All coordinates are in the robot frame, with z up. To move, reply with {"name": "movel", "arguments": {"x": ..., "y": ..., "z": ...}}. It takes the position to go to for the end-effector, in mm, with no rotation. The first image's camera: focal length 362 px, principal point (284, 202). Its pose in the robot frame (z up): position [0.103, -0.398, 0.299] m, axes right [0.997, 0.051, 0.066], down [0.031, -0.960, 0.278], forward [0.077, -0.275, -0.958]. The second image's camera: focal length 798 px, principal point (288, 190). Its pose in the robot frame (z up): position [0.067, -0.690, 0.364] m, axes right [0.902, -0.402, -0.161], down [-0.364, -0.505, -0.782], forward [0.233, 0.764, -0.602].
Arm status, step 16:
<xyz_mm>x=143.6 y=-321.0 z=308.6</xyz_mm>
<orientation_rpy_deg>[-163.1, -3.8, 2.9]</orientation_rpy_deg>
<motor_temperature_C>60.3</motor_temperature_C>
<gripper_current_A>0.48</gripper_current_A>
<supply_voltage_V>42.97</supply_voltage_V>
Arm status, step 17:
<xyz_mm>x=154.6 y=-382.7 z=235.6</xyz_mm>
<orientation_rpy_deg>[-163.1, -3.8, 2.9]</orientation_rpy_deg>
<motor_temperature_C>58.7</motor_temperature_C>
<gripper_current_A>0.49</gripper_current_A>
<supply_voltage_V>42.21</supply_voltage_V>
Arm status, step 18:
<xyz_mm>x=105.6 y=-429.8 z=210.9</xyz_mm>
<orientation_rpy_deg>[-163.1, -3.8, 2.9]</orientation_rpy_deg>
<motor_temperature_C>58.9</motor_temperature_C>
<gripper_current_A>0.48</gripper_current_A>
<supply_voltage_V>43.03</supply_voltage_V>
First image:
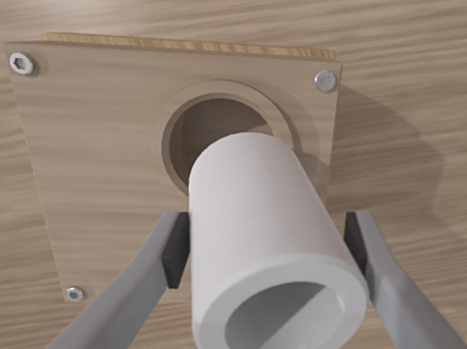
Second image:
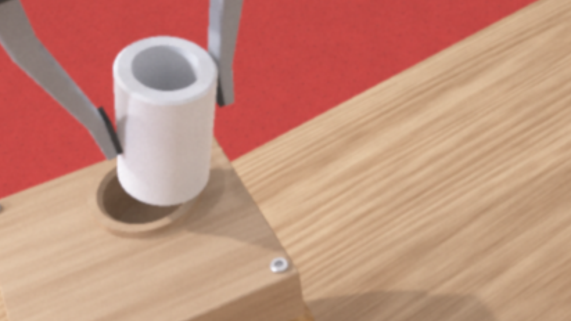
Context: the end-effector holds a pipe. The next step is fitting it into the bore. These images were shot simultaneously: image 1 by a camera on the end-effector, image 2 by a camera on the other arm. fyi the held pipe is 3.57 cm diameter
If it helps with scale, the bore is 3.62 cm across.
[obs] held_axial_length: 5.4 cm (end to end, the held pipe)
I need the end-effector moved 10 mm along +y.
{"name": "movel", "arguments": {"x": 105.6, "y": -419.8, "z": 210.9}}
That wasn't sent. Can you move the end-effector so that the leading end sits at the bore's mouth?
{"name": "movel", "arguments": {"x": 97.0, "y": -422.0, "z": 201.1}}
